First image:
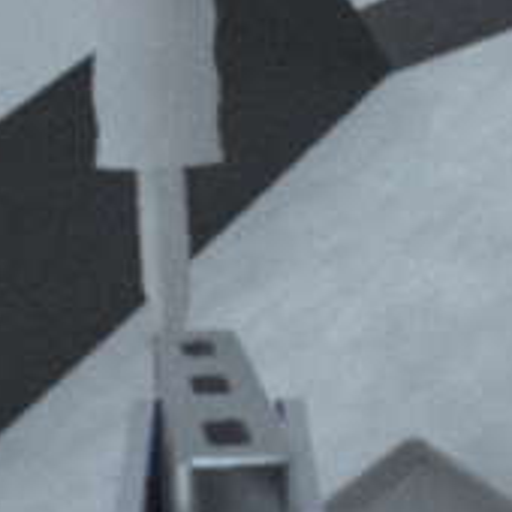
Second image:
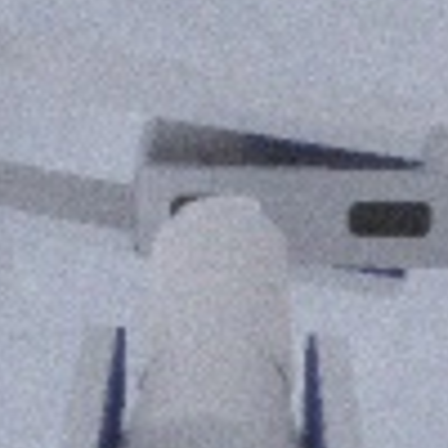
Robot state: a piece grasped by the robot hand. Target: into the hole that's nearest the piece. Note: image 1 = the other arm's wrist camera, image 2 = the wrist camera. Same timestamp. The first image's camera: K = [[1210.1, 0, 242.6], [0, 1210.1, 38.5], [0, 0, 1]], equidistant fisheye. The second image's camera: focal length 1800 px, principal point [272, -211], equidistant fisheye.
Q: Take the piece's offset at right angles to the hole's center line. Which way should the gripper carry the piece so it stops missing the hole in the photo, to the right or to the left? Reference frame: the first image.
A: It should carry it to the right.
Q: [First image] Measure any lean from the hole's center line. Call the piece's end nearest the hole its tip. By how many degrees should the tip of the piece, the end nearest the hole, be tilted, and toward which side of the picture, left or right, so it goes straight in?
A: 2.0° to the left
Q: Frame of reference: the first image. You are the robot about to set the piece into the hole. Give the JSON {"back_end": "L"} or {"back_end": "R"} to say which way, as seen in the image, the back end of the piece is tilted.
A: {"back_end": "L"}
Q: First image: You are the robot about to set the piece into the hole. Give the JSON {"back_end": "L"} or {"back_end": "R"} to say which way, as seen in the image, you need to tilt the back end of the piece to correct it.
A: {"back_end": "R"}
